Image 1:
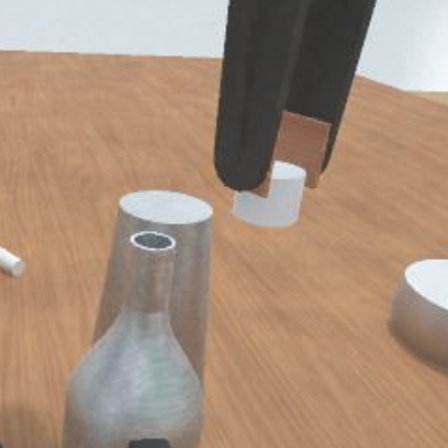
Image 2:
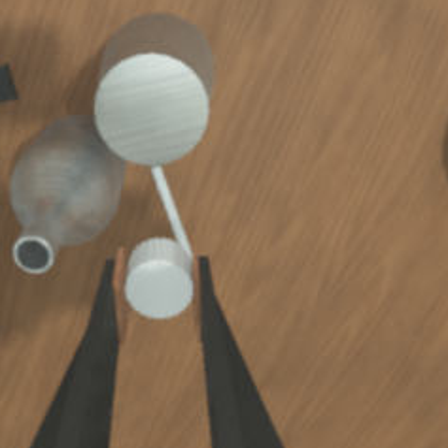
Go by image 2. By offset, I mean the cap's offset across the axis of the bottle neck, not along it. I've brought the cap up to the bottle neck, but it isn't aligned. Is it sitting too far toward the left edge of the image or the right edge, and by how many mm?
The right edge, 38 mm
